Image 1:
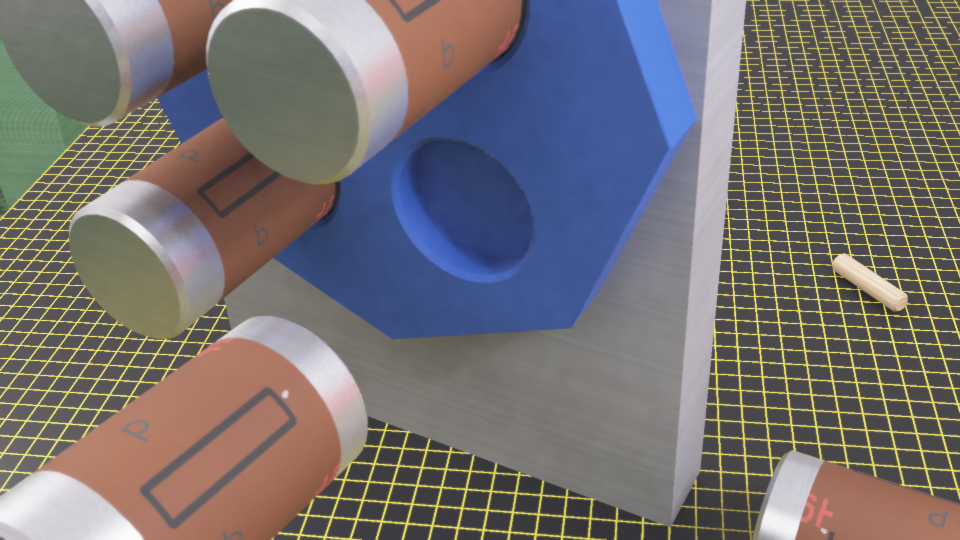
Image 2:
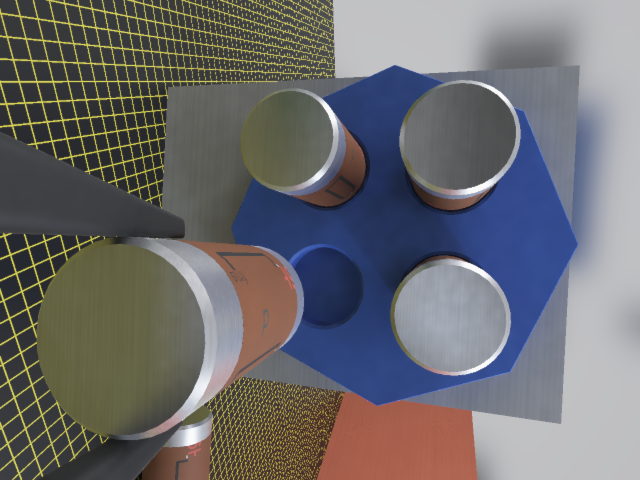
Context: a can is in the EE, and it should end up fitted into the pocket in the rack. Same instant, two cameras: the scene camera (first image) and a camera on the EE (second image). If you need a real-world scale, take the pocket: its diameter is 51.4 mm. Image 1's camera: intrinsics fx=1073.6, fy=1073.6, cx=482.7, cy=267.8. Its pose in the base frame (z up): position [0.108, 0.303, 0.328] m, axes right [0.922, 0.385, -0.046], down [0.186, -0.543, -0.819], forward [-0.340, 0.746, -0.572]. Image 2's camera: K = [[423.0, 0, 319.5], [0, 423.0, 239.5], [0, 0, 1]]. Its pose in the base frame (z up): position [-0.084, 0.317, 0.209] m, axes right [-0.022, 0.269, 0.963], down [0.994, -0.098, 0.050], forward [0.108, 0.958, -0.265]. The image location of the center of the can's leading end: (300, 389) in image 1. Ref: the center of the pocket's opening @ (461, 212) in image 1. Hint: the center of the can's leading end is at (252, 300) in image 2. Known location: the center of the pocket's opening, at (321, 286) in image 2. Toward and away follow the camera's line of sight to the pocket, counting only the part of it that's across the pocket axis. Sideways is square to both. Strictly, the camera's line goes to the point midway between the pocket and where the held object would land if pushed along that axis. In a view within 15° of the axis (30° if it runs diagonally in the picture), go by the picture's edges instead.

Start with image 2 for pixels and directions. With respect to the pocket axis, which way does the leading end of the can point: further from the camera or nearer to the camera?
Further
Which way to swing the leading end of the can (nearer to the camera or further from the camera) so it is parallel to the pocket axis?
Nearer
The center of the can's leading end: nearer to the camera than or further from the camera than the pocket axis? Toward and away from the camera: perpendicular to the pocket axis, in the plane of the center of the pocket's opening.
Further
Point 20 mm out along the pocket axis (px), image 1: (429, 242)
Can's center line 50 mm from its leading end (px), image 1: (171, 497)
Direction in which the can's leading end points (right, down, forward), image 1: [0.51, -0.45, 0.73]
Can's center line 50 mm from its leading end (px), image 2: (200, 314)
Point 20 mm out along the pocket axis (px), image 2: (312, 289)
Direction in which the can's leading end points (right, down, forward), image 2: [0.19, 0.04, 0.98]
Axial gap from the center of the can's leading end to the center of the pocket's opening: 88.6 mm
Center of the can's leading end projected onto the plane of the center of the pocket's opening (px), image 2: (308, 283)
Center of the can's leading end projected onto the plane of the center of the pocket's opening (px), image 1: (459, 232)
